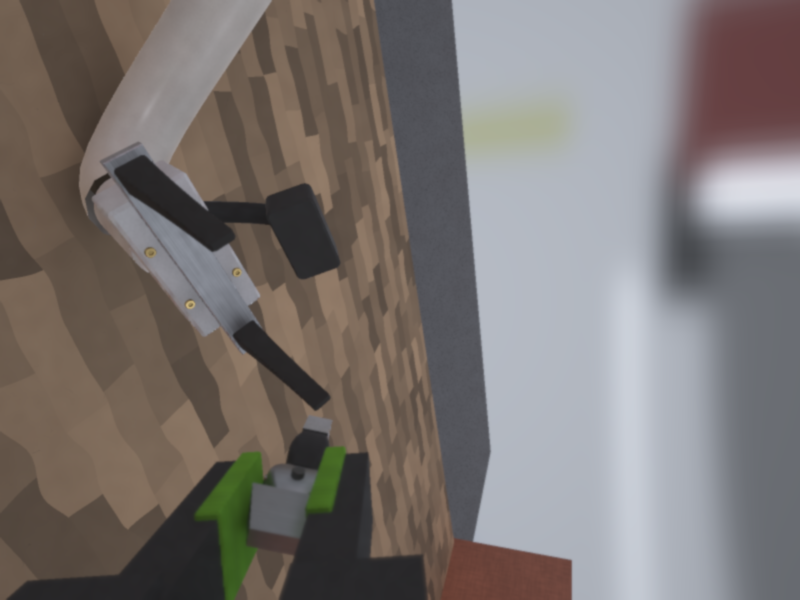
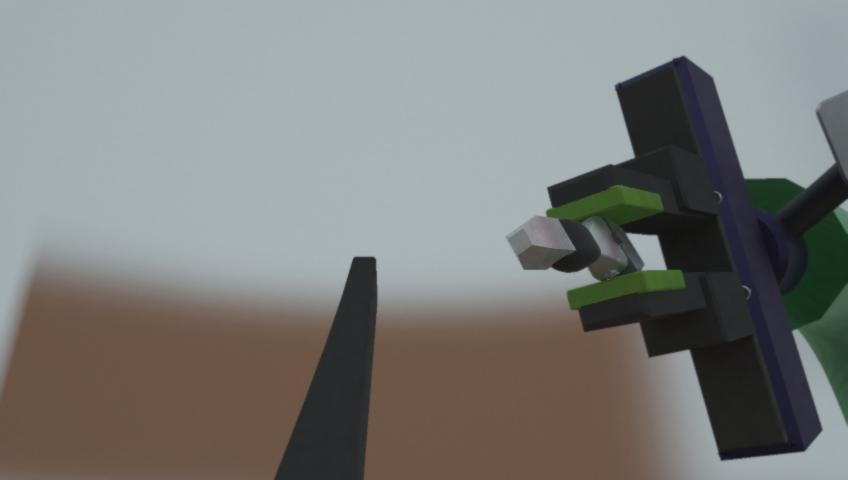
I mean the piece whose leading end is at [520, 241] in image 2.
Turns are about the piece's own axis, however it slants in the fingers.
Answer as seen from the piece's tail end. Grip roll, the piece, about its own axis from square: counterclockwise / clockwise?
Clockwise

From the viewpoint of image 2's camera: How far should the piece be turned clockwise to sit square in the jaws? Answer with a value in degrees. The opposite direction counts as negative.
+16.4

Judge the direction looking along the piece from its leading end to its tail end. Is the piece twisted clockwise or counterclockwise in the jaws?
Counterclockwise

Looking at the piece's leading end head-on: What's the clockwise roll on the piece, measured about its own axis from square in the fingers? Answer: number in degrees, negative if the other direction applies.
-16.4
